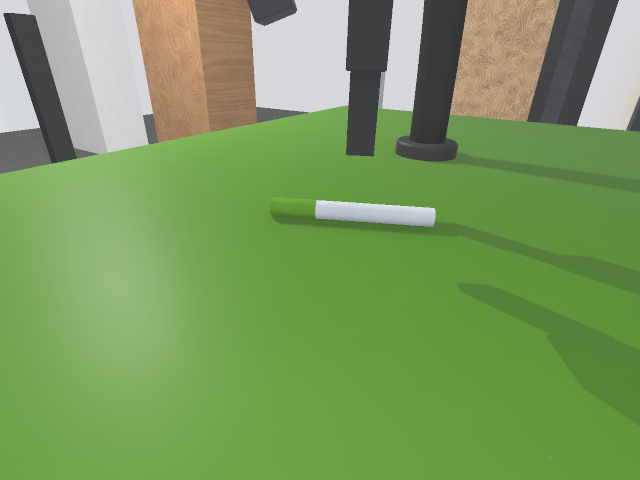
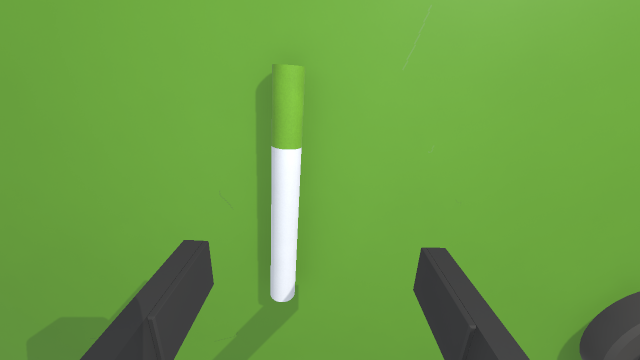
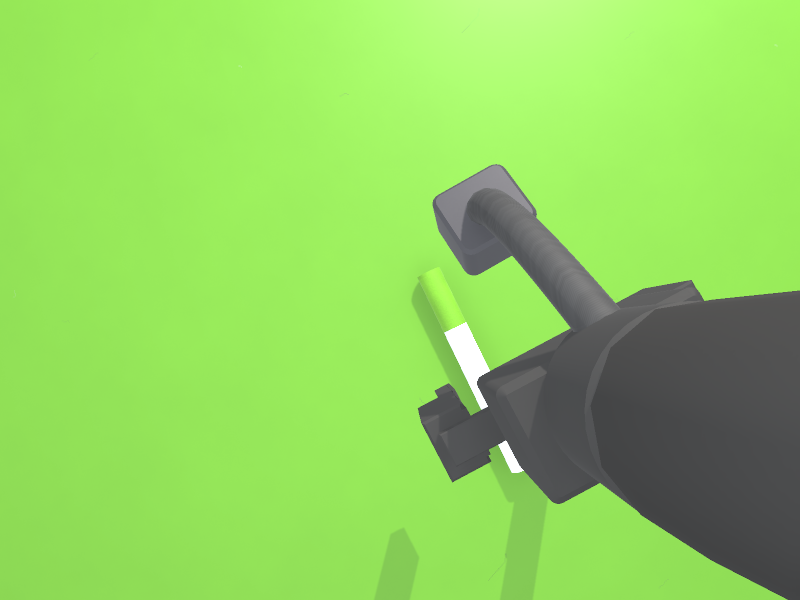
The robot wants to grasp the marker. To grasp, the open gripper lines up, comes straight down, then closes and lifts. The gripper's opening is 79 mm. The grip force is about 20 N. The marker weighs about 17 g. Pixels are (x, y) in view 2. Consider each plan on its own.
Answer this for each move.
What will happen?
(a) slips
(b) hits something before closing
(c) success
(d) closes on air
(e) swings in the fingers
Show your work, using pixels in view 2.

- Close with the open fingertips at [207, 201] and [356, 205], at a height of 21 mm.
Way in: clear.
Between the pads: nothing. They close 5 mm short of it.
Answer: d

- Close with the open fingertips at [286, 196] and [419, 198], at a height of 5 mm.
Way in: a finger hits the marker at [283, 219].
Answer: b

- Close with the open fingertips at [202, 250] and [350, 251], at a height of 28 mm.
Way in: clear.
Between the pads: nothing. They close 12 mm short of it.
Answer: d
